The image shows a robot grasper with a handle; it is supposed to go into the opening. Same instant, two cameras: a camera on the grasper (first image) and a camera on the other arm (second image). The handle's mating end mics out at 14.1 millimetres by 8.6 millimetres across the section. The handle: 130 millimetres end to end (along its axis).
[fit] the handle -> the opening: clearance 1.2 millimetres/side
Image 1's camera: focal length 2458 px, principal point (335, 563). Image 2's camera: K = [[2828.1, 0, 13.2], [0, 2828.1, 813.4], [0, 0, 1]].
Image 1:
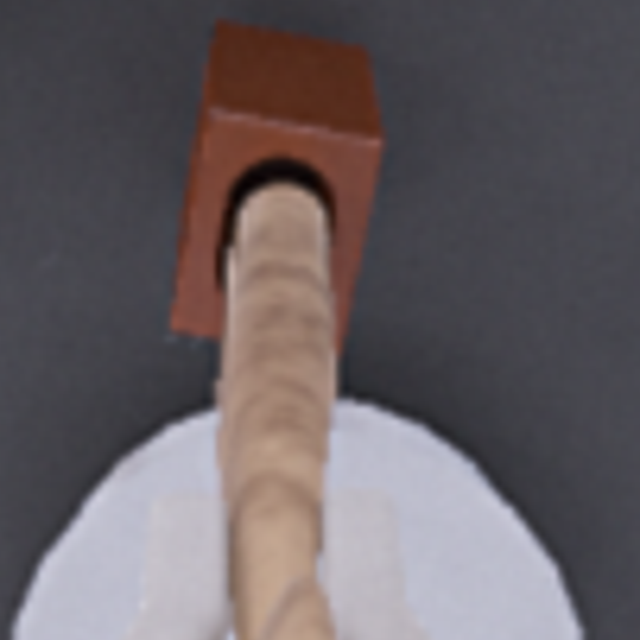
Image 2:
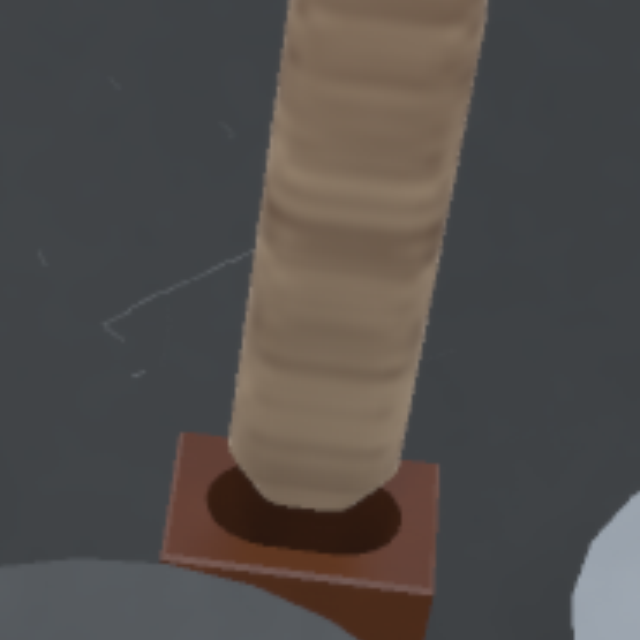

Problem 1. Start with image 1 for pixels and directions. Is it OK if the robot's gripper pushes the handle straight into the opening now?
Yes. It's lined up and straight, so guide it straight in.

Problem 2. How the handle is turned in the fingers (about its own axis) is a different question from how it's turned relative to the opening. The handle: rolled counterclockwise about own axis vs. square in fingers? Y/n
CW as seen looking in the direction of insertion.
No

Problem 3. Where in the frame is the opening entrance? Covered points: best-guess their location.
(275, 238)

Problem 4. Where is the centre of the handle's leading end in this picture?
(276, 245)

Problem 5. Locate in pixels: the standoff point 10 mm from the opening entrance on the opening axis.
(276, 271)

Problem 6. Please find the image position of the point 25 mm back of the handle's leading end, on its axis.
(276, 333)

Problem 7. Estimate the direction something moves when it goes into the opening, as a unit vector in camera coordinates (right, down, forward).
[-0.03, -0.42, 0.90]

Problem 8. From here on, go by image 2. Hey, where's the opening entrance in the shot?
(303, 508)

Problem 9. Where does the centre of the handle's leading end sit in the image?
(307, 488)

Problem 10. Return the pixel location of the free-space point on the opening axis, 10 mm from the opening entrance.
(319, 413)

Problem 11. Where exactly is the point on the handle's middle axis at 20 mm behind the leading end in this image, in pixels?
(340, 292)

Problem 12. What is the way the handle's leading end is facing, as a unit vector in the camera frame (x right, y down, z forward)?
[-0.05, 0.68, 0.73]

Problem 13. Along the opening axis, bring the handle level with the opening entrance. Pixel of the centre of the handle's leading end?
(304, 507)

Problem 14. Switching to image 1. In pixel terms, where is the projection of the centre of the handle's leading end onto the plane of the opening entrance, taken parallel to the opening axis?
(276, 239)
